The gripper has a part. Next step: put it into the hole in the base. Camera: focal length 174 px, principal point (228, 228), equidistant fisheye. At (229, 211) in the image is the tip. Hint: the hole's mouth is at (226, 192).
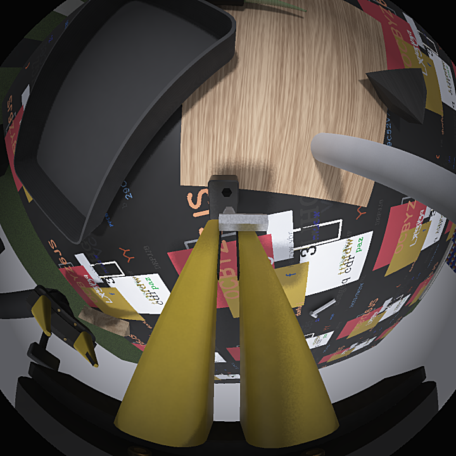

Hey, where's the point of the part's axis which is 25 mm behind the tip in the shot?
(229, 216)
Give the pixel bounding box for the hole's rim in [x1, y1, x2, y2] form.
[221, 188, 231, 196]
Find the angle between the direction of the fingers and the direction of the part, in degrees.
30
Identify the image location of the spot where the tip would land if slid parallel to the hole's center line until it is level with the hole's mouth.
(229, 201)
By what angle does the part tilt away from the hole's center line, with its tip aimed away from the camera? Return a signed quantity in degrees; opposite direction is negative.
+19
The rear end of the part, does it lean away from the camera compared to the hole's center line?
no
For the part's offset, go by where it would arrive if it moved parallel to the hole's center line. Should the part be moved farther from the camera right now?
No
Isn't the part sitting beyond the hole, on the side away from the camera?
Yes
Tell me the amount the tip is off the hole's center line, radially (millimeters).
7.8
